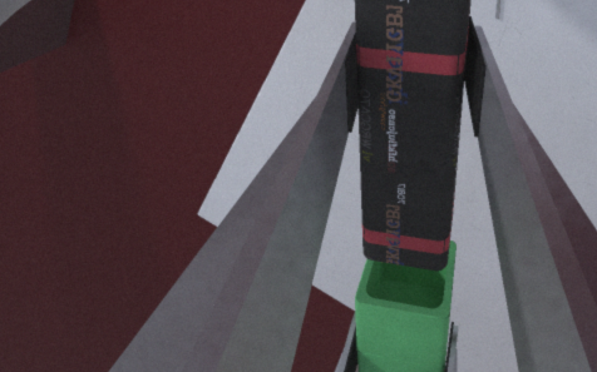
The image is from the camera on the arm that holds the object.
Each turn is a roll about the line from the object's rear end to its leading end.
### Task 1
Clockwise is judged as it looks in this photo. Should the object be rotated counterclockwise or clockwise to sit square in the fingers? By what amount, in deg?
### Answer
counterclockwise, 8°
